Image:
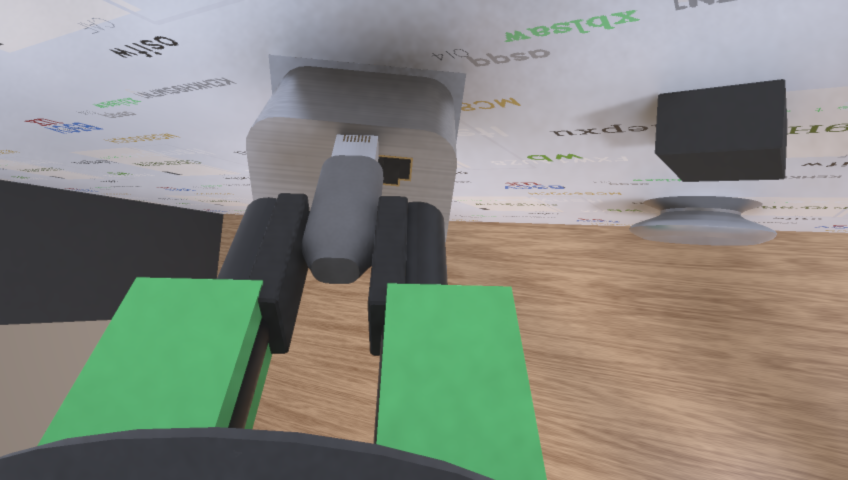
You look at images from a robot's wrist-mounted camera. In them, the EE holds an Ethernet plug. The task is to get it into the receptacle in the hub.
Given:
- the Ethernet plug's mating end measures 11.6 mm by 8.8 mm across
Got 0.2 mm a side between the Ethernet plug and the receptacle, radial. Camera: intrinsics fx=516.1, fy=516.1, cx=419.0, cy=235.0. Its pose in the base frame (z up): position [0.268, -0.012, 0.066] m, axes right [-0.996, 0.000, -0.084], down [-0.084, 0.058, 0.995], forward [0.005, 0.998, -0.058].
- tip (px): [358, 145]
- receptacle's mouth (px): [390, 167]
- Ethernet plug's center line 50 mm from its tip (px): [336, 266]
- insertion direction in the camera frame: [0.03, -0.61, 0.79]
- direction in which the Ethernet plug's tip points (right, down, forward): [0.00, -0.65, 0.76]
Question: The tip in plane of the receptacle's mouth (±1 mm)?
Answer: yes
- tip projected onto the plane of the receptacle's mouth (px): [358, 144]
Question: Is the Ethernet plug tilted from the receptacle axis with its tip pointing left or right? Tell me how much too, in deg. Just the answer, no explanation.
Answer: left, 2 degrees
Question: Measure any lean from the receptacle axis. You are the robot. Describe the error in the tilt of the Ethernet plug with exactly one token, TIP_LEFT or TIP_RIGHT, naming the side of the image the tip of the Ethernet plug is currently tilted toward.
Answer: TIP_LEFT
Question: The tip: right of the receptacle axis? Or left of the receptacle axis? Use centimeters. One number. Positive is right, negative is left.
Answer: -1.03
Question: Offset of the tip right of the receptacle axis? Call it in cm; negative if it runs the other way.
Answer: -1.03
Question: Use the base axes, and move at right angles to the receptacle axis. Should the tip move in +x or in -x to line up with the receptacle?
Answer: -x
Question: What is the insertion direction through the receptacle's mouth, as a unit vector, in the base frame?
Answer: [0.03, 0.75, -0.66]
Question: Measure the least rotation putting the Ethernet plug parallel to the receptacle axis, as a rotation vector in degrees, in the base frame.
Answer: [2, 1, 1]
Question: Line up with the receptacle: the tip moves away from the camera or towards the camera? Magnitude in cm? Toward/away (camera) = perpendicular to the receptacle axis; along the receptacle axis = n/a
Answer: away, 0.54 cm
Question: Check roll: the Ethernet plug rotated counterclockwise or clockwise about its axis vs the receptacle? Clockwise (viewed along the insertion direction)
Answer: counterclockwise
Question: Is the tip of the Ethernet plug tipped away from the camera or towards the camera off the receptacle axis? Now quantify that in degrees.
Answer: towards, 2 degrees
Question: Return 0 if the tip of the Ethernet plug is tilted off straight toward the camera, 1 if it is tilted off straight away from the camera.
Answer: 0
